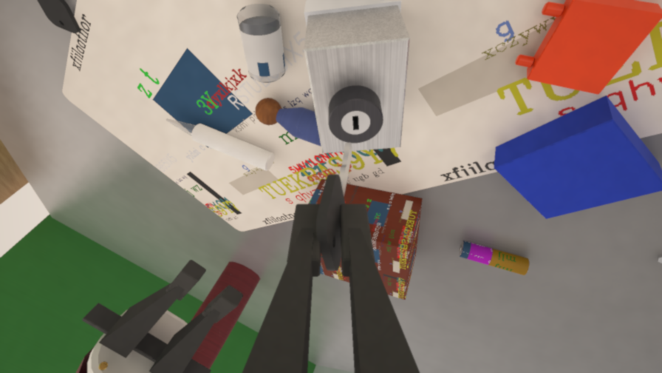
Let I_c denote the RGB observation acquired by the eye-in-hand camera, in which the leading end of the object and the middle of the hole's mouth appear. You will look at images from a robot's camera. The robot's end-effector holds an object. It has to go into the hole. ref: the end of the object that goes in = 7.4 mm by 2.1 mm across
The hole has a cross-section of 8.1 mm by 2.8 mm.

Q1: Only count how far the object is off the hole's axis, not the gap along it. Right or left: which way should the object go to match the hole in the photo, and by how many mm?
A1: Right, 3.6 mm
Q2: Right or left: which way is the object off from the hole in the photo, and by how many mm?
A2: Left, 3.6 mm
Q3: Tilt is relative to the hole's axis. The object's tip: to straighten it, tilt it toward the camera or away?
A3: Toward, by 6°.
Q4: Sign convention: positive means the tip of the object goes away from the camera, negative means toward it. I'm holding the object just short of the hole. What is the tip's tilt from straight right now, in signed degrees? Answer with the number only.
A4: 6
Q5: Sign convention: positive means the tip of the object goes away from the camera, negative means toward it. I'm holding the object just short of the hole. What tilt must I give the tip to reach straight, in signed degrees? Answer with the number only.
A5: -6
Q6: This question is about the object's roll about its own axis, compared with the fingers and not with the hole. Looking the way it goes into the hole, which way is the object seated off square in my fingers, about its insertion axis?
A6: Counterclockwise
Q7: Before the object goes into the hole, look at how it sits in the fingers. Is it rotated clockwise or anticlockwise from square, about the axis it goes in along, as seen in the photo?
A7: It's rotated anticlockwise from square.
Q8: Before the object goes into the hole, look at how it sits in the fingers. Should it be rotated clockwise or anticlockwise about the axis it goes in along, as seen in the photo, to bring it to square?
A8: It should be rotated clockwise.
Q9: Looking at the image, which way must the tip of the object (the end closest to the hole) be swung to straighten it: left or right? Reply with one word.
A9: left
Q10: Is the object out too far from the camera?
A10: Yes
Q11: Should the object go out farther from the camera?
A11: No
